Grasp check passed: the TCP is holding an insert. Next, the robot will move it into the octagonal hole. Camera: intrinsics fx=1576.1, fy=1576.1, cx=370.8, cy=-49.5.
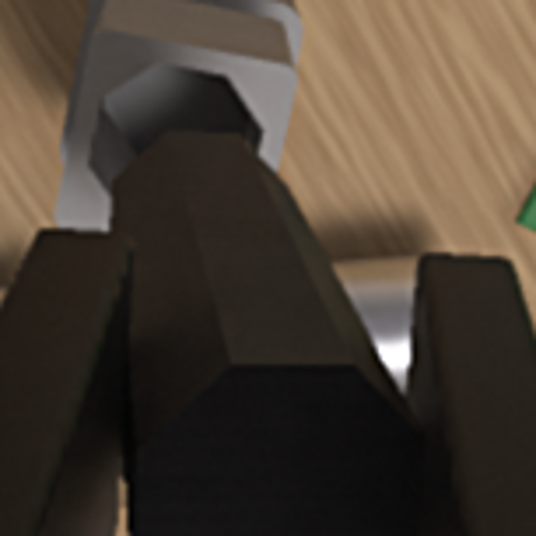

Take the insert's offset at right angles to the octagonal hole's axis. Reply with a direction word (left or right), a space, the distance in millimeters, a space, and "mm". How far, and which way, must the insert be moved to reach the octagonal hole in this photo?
left 2.6 mm

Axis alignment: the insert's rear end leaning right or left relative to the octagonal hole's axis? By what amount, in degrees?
5° right

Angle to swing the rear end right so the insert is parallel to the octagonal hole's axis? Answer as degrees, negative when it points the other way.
-5

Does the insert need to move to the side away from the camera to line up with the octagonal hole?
No

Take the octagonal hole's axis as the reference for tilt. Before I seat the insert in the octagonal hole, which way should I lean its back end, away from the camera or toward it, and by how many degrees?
Away from the camera, by 3 degrees.

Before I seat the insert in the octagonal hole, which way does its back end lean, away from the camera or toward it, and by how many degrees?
Toward the camera, by 3 degrees.

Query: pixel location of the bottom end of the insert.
[198, 218]

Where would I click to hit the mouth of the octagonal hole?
[176, 147]

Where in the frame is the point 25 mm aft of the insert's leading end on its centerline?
[222, 301]

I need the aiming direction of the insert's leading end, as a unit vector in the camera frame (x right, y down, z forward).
[-0.18, -0.09, 0.98]

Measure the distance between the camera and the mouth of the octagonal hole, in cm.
16.7 cm

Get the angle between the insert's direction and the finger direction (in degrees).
10

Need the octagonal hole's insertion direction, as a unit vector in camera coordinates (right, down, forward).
[-0.10, -0.14, 0.99]

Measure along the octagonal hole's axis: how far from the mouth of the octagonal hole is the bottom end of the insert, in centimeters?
1.77 cm

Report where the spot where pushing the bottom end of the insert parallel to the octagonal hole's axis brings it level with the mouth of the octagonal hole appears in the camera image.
[200, 166]

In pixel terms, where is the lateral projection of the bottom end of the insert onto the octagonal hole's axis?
[171, 197]
